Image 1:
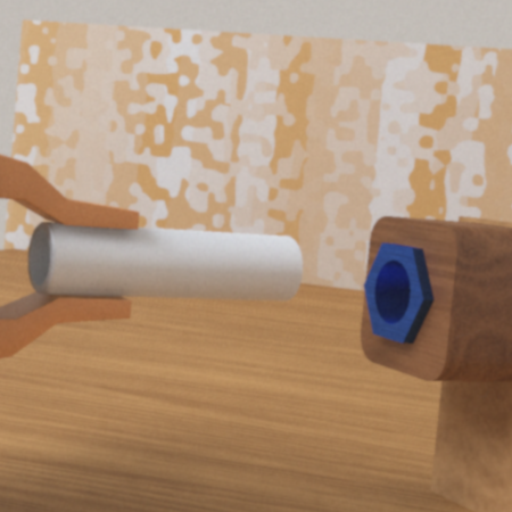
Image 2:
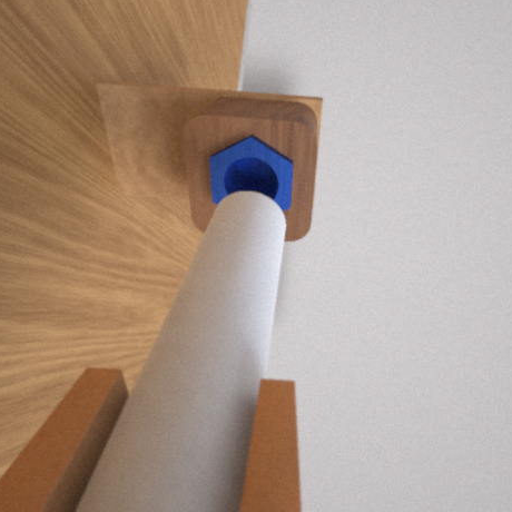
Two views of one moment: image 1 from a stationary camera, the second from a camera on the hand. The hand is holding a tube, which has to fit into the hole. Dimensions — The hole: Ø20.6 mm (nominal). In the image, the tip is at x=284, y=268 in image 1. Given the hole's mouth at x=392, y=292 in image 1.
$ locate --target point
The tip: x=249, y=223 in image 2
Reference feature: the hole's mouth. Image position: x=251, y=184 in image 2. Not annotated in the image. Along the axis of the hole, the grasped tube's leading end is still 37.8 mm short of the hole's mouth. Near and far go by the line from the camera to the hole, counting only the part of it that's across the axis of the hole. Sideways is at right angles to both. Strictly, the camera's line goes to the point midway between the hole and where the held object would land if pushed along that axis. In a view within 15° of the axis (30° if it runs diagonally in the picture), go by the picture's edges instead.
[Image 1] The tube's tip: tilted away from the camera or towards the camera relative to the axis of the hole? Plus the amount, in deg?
4 degrees away
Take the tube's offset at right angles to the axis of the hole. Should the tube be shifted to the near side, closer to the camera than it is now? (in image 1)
Yes
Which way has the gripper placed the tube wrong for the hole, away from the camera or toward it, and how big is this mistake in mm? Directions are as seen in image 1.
Away from the camera, 3.3 mm.
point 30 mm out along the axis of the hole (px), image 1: x=311, y=288
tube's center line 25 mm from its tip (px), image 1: x=214, y=265
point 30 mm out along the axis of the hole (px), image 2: x=236, y=221
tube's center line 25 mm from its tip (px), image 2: x=232, y=282
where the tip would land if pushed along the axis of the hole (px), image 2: x=265, y=175
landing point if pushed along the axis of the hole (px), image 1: x=387, y=274
